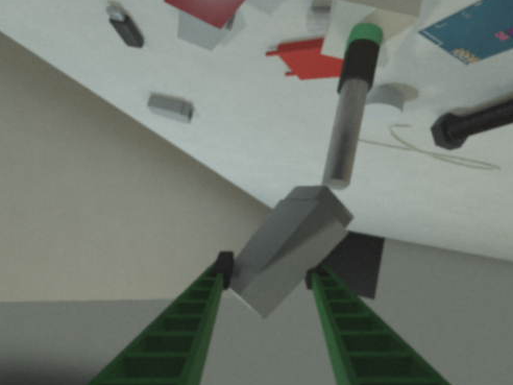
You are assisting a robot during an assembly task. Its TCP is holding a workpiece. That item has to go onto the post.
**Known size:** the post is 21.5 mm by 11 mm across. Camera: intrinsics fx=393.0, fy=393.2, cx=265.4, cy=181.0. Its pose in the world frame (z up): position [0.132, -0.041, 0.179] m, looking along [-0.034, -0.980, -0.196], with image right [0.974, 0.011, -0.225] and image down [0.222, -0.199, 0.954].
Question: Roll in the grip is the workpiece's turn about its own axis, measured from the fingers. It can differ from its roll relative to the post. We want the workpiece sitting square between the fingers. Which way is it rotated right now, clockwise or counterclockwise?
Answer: Right now it's rotated clockwise, by 29°.

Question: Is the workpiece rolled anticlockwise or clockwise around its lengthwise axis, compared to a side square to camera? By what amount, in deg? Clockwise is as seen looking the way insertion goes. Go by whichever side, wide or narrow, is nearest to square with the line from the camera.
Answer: Clockwise, 23°

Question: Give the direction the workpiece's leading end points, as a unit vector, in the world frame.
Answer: [0.47, -0.12, -0.87]

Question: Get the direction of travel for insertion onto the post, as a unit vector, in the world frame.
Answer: [0.00, 0.00, -1.00]

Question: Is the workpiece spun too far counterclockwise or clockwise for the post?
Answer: Clockwise

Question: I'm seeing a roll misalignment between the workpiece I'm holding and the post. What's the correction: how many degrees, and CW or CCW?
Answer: 22° CCW

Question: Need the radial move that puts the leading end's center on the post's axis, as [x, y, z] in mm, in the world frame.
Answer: [4.0, -2.1, 0.0]

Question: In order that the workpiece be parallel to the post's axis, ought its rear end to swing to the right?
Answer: Yes

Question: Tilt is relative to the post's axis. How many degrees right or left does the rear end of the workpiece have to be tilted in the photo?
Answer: 27° right.

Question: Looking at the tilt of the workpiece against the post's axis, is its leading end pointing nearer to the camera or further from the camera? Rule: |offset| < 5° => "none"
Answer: Further

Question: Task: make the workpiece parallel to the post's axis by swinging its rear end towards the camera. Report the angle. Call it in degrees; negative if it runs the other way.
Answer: -12

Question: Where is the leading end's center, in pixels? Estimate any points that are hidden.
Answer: (323, 200)

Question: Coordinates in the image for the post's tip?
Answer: (334, 184)

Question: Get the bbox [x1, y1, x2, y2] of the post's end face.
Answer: [321, 178, 349, 190]

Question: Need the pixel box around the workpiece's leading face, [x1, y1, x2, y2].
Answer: [294, 184, 355, 217]

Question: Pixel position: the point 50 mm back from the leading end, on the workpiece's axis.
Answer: (248, 288)

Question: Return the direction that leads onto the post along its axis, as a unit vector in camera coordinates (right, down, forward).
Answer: [0.22, -0.95, 0.20]

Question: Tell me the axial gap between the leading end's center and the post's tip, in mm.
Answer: 8.7 mm

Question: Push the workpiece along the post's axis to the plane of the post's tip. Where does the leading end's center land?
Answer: (327, 181)

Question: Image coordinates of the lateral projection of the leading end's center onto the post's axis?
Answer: (331, 203)
